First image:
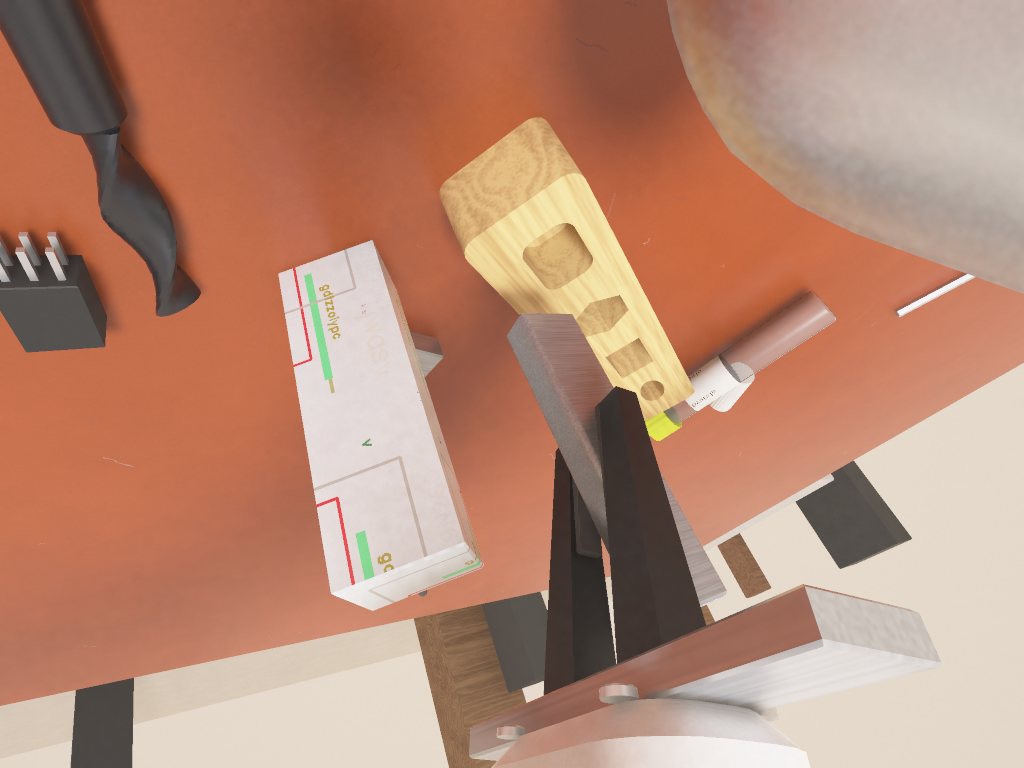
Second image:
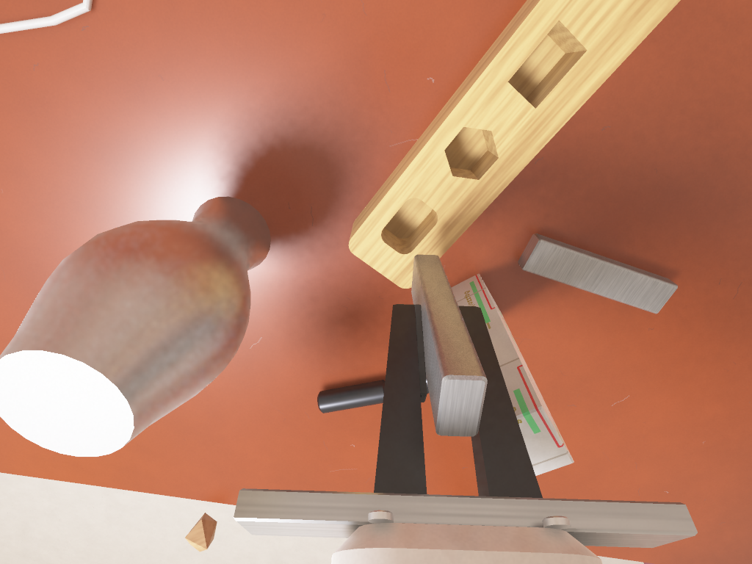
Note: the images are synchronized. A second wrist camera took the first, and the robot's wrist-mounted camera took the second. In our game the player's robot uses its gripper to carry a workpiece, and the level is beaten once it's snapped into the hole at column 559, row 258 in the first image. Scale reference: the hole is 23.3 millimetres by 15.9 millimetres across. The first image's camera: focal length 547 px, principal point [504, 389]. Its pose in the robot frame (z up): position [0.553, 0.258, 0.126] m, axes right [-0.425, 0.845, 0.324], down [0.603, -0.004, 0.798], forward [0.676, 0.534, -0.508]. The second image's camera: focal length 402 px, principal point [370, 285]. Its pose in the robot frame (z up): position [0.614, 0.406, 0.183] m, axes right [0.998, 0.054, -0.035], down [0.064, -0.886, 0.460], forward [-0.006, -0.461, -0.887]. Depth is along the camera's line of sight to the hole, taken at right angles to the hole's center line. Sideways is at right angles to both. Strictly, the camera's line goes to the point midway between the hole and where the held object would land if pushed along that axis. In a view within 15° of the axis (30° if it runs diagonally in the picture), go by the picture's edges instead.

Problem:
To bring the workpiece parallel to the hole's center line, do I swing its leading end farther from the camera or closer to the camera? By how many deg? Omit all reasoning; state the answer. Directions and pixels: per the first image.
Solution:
farther, 3°

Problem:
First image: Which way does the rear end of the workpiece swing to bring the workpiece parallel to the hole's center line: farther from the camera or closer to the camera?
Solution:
closer

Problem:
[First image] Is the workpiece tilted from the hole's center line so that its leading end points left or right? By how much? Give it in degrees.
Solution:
left, 1°

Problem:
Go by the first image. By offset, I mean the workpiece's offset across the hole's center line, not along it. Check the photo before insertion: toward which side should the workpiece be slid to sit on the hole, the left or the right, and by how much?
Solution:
The right, 12.5 mm

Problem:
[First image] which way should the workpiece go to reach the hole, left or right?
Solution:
right

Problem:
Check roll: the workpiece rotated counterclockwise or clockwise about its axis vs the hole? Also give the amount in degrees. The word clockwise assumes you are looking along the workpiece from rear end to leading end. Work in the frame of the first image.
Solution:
counterclockwise, 36°
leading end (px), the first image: [539, 324]
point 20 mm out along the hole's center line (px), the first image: [587, 310]
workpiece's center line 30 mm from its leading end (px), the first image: [589, 422]
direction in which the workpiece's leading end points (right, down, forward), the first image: [-0.36, -0.81, 0.47]
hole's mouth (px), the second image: [409, 227]
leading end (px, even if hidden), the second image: [425, 274]
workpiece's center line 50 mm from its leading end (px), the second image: [444, 348]
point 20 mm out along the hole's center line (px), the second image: [411, 244]
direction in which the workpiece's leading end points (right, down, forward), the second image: [0.02, -0.42, 0.91]
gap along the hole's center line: 20.0 mm
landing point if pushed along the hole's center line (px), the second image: [421, 254]
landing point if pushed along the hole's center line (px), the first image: [513, 270]
